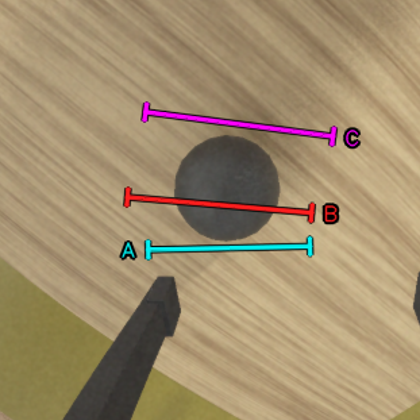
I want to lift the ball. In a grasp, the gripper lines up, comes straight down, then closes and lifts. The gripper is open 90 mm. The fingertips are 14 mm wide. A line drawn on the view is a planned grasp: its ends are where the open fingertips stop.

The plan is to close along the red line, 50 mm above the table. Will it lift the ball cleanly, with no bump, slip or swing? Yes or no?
No
